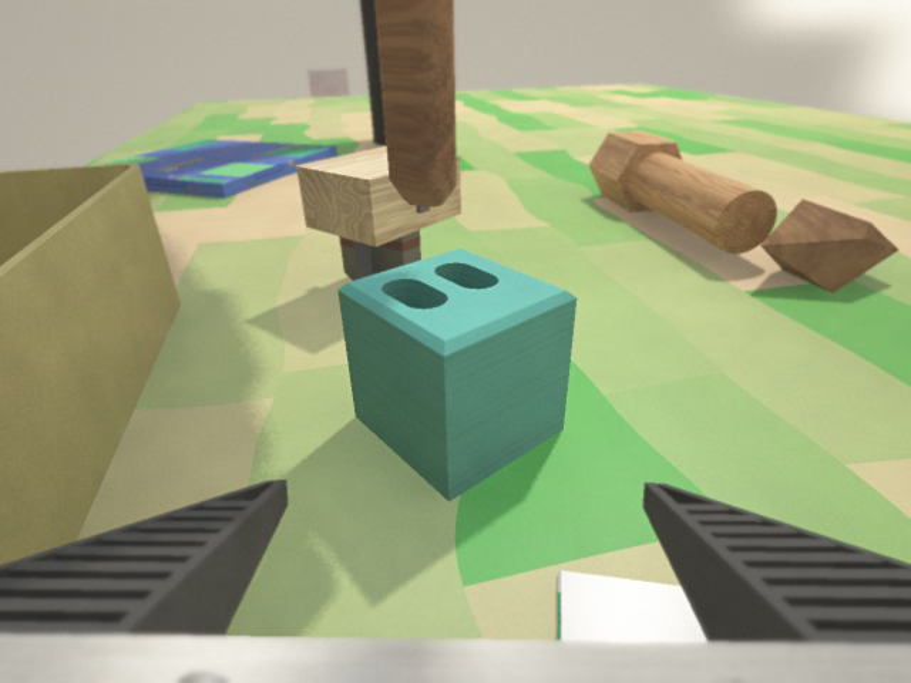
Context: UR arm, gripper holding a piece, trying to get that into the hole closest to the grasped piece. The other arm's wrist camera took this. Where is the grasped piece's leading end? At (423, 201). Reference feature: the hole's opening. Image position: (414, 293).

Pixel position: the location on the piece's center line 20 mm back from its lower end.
(417, 93)

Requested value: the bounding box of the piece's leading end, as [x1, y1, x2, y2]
[403, 195, 443, 207]

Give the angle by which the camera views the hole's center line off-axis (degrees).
66

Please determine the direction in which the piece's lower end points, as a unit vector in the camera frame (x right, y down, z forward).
[0.02, 0.87, 0.50]

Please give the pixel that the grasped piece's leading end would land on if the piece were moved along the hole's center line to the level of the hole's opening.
(427, 293)

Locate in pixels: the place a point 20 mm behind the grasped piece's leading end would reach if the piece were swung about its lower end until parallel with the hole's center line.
(417, 93)

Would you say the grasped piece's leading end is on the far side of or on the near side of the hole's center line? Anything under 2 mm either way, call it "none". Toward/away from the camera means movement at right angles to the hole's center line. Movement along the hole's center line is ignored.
none

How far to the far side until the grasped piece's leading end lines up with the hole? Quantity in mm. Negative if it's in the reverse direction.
+0.7

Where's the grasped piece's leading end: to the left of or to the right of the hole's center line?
Right

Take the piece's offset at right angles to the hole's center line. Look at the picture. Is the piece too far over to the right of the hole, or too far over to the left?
right

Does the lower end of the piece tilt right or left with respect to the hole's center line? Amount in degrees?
0°

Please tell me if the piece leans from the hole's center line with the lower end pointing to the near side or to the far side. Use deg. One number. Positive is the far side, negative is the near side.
0
